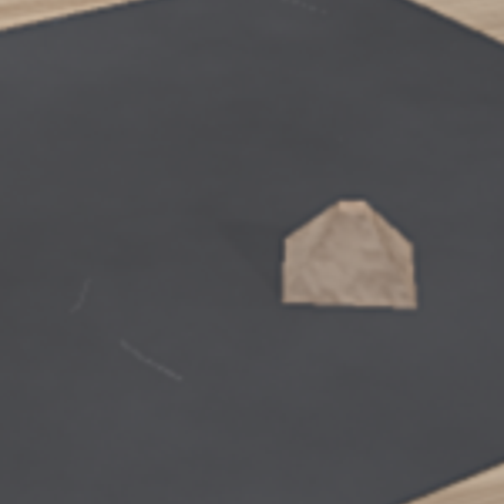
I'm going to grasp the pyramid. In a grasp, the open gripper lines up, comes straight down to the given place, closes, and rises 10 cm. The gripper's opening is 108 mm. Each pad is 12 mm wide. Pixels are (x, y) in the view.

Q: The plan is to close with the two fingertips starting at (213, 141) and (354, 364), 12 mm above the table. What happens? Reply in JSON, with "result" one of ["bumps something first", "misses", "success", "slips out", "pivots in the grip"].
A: {"result": "misses"}
